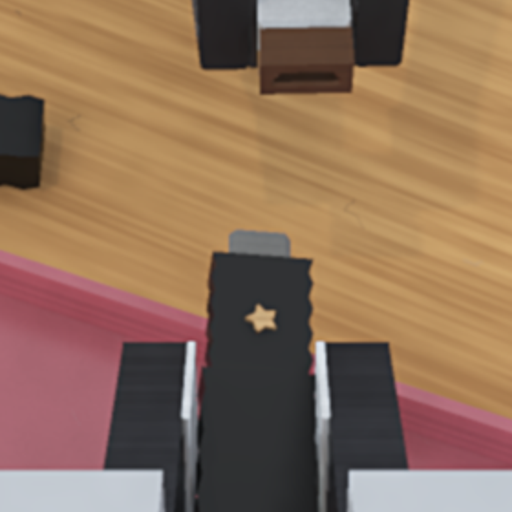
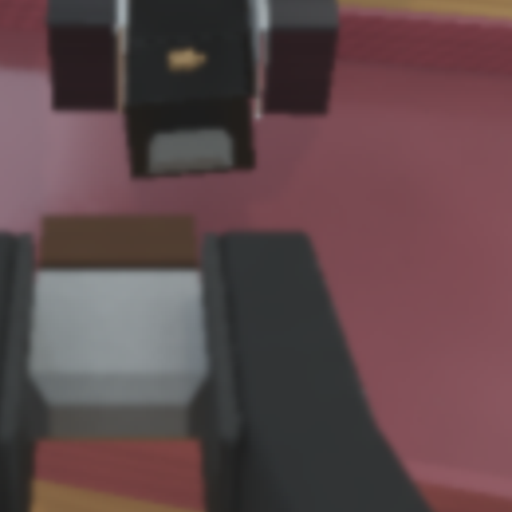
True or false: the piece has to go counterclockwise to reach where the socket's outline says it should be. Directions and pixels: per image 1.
True.
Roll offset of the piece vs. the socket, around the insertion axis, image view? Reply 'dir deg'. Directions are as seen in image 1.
cw 6.5
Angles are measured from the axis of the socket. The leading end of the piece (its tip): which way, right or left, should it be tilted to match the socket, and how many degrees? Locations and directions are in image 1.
Left, 2.8°
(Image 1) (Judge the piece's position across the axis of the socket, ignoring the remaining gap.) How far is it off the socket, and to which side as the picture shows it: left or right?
7.8 mm to the left
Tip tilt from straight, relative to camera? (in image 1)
3.2° toward the camera.
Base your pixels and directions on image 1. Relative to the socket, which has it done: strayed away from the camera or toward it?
away
